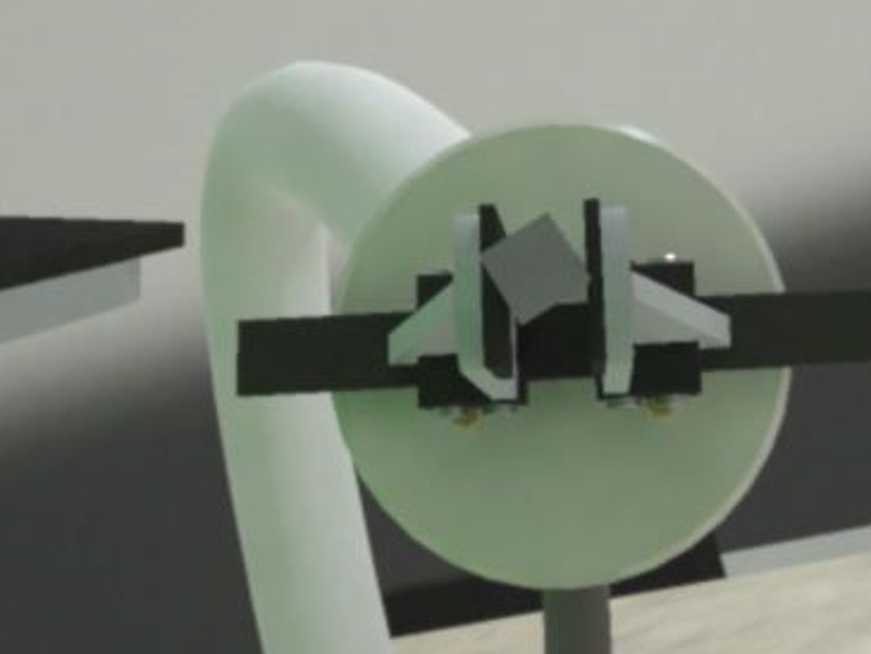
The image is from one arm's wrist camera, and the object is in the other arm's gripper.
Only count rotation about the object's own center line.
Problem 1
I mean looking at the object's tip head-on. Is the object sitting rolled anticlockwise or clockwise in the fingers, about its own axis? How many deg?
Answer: anticlockwise, 29°
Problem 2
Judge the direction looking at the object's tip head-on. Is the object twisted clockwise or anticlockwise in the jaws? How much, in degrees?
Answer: anticlockwise, 29°
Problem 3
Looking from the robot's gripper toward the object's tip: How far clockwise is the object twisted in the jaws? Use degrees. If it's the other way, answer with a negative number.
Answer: +29
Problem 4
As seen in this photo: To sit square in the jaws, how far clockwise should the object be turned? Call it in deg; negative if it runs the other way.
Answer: +29
